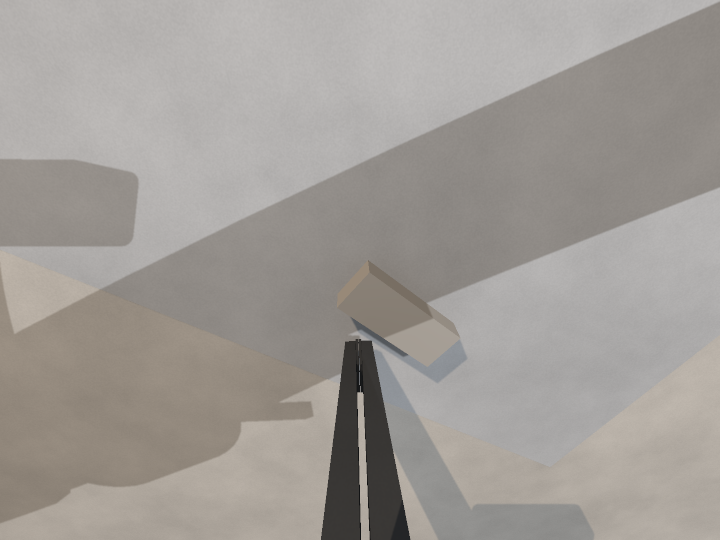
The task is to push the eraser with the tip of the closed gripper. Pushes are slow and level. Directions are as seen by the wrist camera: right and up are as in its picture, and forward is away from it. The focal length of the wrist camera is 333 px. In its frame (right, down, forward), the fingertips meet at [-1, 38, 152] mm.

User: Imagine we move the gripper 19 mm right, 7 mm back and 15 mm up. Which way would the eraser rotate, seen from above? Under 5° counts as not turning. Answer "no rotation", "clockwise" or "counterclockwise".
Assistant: counterclockwise

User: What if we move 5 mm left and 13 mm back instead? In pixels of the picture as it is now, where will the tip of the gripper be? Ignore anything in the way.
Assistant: [347, 360]

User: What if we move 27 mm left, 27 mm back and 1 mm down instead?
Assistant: [288, 373]
